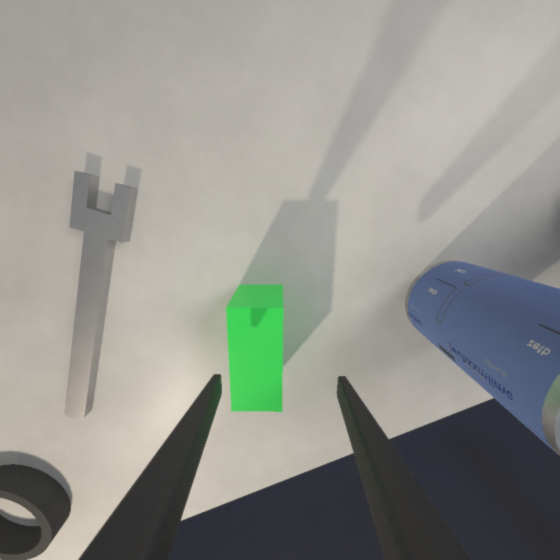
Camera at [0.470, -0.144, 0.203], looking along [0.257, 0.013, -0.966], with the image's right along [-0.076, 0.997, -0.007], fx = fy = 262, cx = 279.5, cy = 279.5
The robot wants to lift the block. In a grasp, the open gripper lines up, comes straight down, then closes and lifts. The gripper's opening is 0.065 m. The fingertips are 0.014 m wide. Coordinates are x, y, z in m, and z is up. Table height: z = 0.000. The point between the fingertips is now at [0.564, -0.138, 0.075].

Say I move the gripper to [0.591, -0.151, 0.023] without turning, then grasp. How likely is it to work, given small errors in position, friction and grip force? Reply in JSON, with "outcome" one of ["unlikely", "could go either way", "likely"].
{"outcome": "likely"}
